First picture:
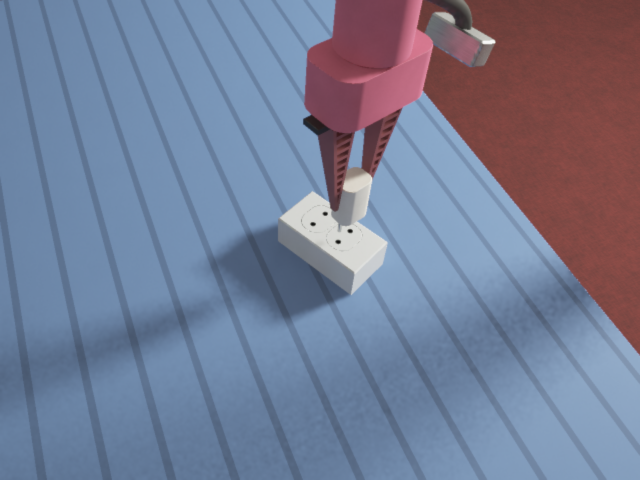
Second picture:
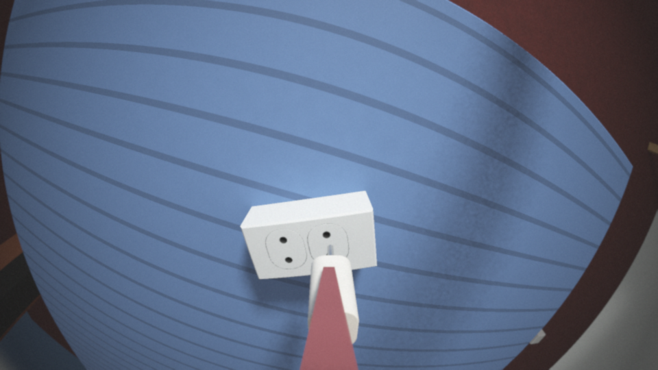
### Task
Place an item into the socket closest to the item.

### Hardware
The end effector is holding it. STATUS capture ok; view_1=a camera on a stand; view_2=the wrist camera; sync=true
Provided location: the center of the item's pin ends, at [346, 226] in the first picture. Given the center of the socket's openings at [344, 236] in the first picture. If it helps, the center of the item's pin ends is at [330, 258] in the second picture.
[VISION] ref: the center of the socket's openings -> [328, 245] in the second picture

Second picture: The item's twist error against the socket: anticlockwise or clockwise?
The twist error is clockwise.
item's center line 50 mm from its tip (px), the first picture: [351, 191]
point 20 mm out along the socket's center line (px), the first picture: [346, 223]
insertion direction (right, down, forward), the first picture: [-0.06, 0.62, 0.78]
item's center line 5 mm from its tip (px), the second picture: [330, 262]
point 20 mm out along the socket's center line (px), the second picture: [328, 260]
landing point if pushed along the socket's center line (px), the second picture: [329, 245]
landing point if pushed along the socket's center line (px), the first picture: [345, 237]
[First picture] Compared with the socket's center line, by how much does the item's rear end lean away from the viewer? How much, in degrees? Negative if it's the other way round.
0
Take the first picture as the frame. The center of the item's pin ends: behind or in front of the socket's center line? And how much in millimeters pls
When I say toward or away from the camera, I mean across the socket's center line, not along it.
in front, 0.6 mm
